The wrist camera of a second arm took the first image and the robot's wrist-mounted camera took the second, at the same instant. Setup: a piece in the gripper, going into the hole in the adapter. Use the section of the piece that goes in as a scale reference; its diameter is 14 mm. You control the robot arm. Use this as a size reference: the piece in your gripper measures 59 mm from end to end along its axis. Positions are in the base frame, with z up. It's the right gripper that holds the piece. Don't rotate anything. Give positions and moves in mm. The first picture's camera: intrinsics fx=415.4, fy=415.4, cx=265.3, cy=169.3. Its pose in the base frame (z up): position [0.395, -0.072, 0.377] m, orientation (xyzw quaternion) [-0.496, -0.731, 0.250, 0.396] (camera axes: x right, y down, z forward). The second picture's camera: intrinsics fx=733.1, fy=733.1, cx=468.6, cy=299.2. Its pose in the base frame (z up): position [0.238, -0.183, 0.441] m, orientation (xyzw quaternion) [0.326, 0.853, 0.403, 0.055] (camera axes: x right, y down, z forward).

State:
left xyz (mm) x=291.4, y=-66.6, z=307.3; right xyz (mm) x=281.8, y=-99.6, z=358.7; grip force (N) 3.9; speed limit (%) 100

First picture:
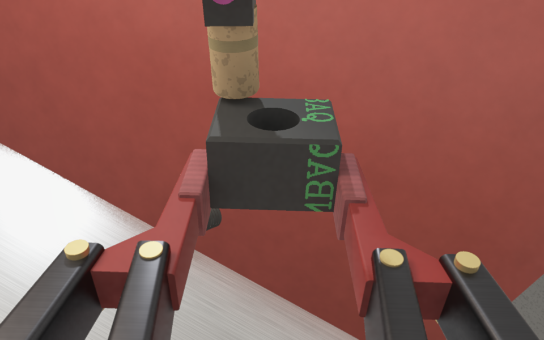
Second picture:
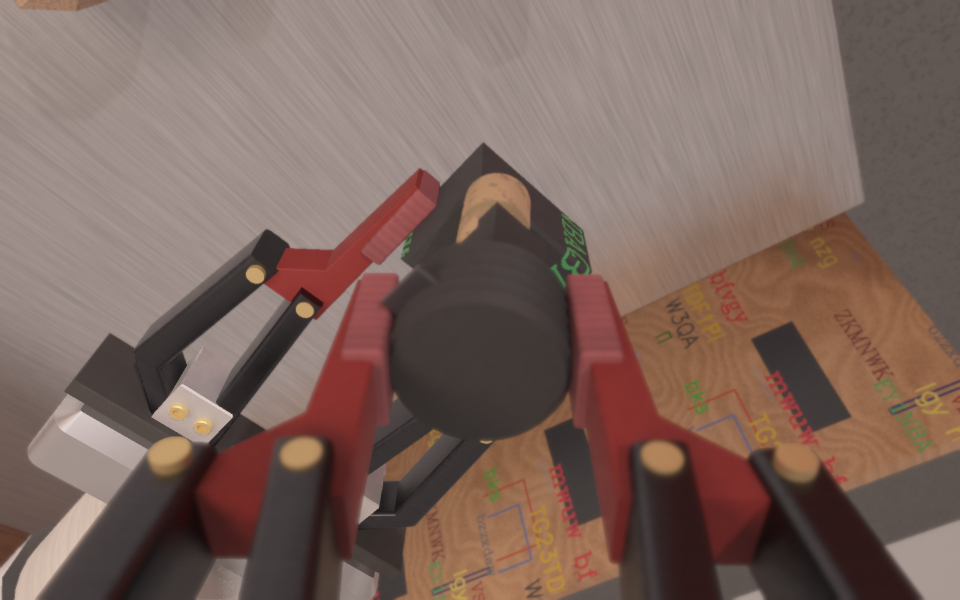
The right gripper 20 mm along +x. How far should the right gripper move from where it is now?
x=20.0, y=0.0, z=0.0

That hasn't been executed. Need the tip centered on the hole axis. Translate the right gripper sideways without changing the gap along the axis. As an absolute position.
x=294.3, y=-86.6, z=363.2
